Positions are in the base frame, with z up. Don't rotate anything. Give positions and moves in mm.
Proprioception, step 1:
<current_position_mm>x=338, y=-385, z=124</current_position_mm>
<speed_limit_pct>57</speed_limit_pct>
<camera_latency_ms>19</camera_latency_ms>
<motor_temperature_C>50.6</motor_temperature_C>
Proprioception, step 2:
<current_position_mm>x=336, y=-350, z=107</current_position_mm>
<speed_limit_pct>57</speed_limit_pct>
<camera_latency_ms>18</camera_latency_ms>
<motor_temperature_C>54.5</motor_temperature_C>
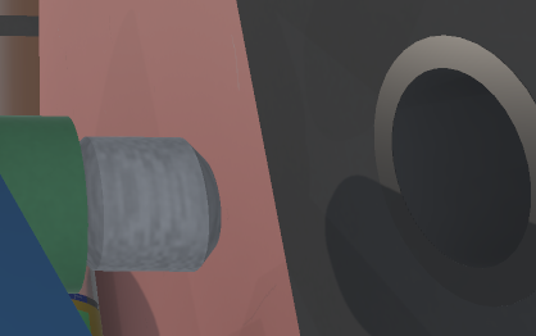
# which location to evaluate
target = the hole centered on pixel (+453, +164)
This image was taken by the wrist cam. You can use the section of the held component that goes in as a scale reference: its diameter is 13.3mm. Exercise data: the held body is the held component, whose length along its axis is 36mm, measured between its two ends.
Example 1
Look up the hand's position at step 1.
x=338, y=-385, z=124
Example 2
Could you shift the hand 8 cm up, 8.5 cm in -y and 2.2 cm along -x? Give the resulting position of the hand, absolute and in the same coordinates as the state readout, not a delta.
x=314, y=-435, z=187
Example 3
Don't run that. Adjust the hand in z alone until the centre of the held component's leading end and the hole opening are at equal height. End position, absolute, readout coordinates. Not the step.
x=336, y=-350, z=98
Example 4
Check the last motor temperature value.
54.5 C
